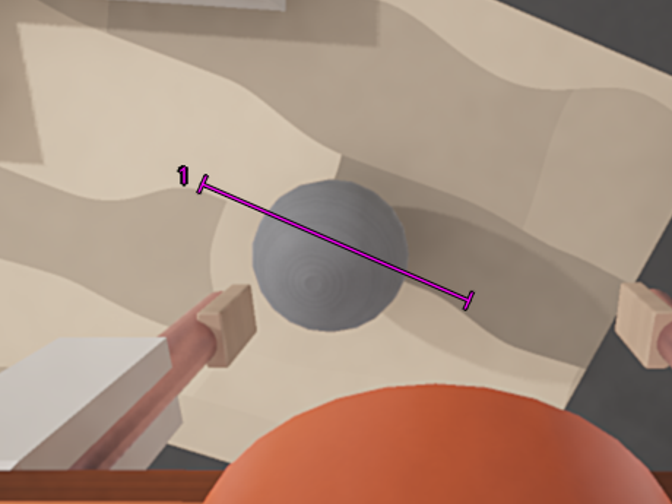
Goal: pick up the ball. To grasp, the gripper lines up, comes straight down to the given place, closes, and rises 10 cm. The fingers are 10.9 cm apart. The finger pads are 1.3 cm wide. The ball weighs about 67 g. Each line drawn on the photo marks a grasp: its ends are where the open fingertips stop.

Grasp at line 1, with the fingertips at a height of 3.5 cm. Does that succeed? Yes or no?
Yes
